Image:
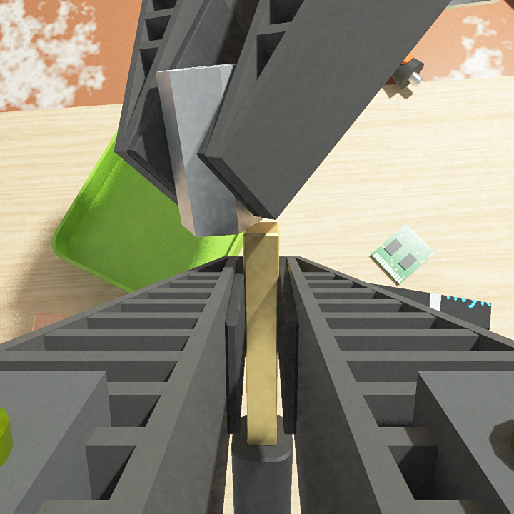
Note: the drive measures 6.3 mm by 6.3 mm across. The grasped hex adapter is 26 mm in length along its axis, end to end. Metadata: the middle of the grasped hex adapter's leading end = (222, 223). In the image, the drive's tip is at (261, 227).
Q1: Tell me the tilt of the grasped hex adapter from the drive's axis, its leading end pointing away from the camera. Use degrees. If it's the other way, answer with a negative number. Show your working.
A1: If it were straight, the grasped hex adapter would be seen about 70° from end-on
It's seen about 71° from end-on
Its back end leans 71 - 70 = 1° further from the camera, so its leading end points nearer to the camera
=> -1
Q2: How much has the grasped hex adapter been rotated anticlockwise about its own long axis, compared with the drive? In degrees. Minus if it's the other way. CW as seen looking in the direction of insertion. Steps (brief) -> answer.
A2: Across its leading end, its midline runs from (184, 225) to (260, 220)
Matched to the drive, that would run from (184, 226) to (260, 220)
So it's rolled about 2° clockwise
=> -2
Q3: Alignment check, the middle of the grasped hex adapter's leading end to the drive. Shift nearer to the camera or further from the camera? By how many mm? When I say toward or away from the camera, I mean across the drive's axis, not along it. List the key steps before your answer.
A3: Leading end at (222, 223), drive at (261, 227)
Gap along the axis ≈ 0.8 mm
Pushed straight on, it lands at (222, 227)
Its miss has a component of 0.7 px further from the camera
Scale that way ≈ 1.99 px/mm
Offset = 0.7 / 1.99 = 0.4 mm
=> nearer, 0.4 mm
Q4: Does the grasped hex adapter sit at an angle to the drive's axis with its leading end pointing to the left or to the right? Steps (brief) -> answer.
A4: Leading end at (222, 223)
20 mm back along its center line: (206, 106)
If it were straight, that would be at (217, 105)
The difference has a component of 10.7 px to the left
At about 6.26 px/mm, that's 10.7 / 6.26 = 1.7 mm
Its back end leans asin(1.7 / 20) = 5° that way, so its leading end points to the right
=> right
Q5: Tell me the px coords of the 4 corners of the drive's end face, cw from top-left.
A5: (246, 221), (276, 221), (277, 232), (245, 232)
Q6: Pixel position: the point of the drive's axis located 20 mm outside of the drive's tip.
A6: (261, 110)
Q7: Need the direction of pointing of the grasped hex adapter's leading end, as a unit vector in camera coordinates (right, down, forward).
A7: [0.09, 0.91, 0.41]
